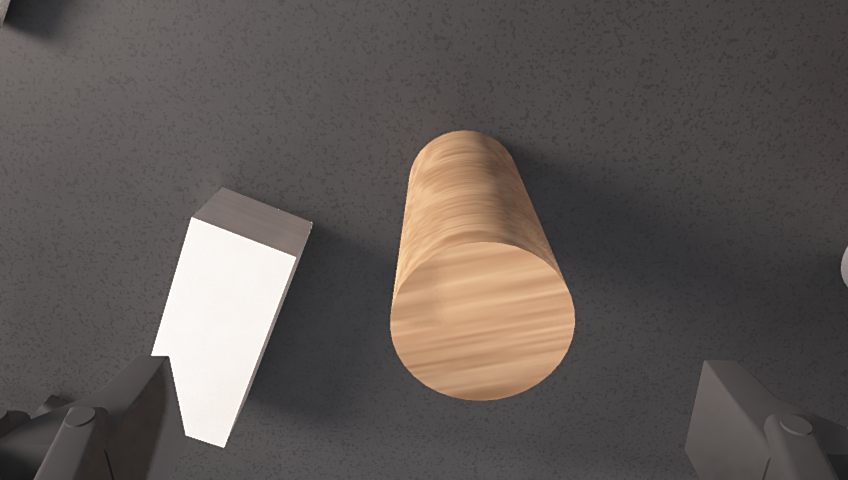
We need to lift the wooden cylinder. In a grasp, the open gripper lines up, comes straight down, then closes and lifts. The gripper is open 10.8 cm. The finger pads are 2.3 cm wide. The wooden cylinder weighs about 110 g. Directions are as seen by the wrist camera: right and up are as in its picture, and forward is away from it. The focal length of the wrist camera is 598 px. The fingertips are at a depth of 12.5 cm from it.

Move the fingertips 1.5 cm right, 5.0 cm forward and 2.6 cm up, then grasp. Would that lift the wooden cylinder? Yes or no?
Yes

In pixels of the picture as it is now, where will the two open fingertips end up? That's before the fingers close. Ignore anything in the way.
(299, 269) and (666, 271)

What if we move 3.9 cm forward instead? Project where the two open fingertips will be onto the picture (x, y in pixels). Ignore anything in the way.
(236, 363) and (629, 367)

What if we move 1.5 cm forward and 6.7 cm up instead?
(205, 102) and (664, 102)

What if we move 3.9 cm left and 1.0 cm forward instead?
(24, 389) and (497, 394)

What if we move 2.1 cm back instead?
(130, 433) and (747, 440)

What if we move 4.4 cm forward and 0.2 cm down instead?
(242, 368) and (622, 371)

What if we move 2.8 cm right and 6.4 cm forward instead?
(348, 347) and (689, 350)

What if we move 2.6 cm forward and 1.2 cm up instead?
(220, 327) and (647, 330)

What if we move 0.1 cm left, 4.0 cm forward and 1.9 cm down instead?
(235, 431) and (624, 436)
